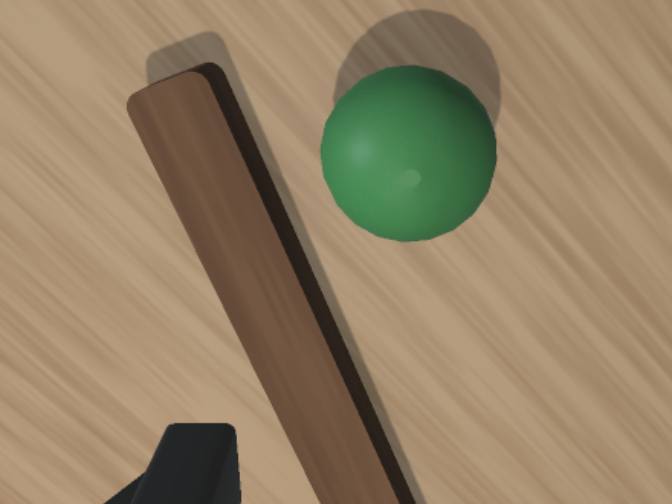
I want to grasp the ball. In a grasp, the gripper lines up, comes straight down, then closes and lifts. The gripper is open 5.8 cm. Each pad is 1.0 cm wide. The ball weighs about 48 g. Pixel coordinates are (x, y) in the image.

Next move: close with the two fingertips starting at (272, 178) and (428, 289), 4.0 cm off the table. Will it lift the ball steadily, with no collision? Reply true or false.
false
